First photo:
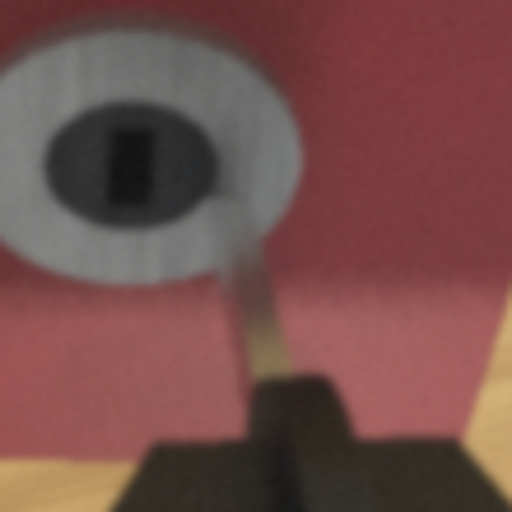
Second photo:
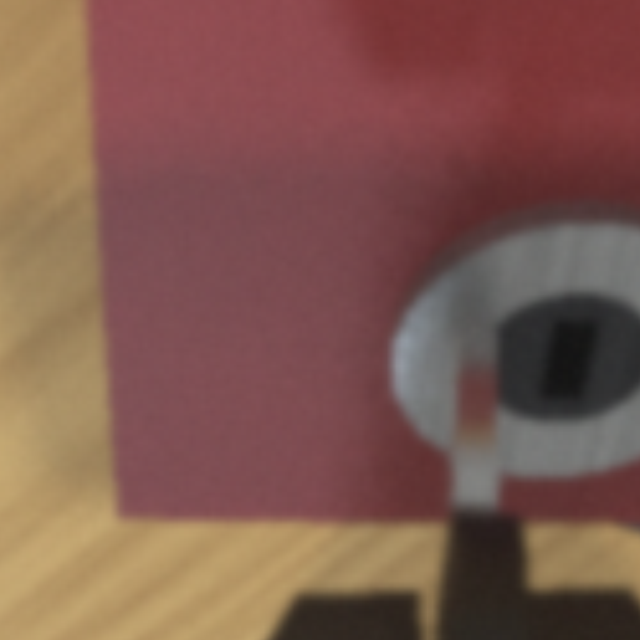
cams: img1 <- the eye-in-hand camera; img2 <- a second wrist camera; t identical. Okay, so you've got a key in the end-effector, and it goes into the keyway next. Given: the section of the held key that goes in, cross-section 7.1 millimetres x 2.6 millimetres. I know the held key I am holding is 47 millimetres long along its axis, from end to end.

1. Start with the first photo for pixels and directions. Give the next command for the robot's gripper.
Tilt the key's rear end 6° left, pivoting on its leading end. Shift the key 7.0 mm left and 4.1 mm to the near side. Then slide it straight in.
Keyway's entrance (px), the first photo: (130,168)
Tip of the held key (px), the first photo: (225,207)
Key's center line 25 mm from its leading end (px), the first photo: (282,474)
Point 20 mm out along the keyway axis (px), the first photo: (131,377)
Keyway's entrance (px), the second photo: (568,360)
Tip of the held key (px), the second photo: (474,324)
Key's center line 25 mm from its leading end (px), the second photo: (470,621)
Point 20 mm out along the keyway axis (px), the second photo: (610,585)
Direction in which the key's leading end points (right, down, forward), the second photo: [0.10, -0.69, 0.72]
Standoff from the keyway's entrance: 0.3 mm
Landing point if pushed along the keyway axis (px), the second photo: (473,321)
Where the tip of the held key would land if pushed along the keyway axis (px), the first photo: (225,204)
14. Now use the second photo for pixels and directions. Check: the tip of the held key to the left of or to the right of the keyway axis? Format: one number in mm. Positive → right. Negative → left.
-6.1
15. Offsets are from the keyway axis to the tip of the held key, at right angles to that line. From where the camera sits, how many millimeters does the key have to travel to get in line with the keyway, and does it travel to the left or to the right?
6.1 mm, to the right
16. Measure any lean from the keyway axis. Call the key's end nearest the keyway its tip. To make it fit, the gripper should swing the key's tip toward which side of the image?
Left
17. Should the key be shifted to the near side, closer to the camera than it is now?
No
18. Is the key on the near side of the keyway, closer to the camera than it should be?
Yes
